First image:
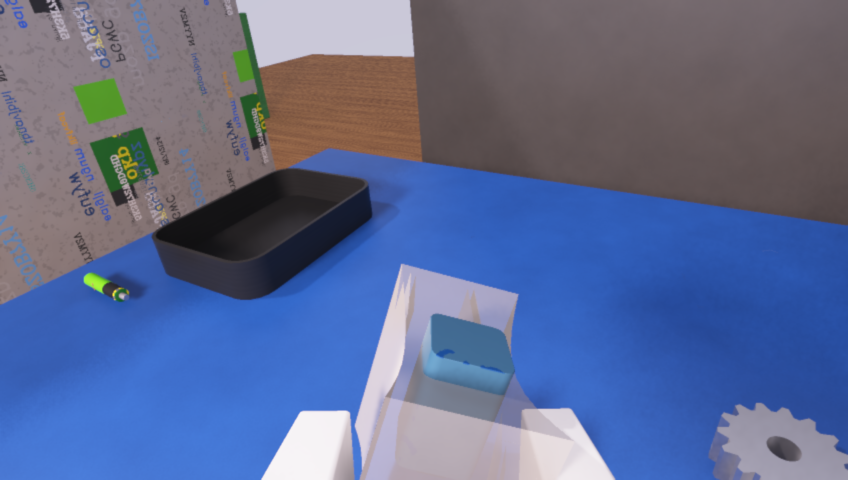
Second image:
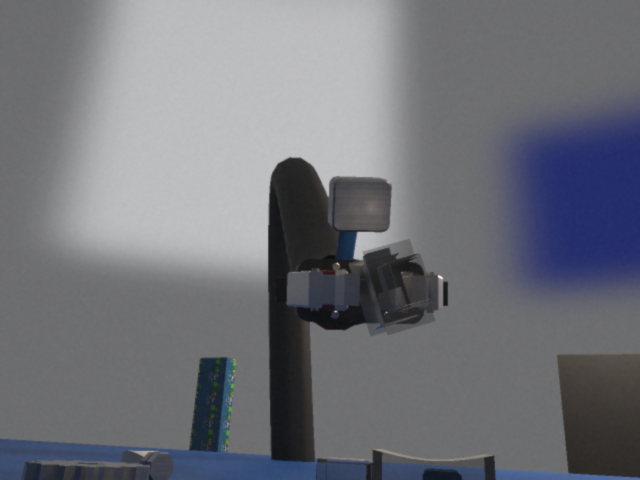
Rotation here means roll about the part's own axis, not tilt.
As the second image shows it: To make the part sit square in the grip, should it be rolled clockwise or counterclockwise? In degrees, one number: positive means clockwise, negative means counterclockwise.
+17
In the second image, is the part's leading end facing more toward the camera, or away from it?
toward
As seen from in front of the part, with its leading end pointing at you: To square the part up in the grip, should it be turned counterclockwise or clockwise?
clockwise
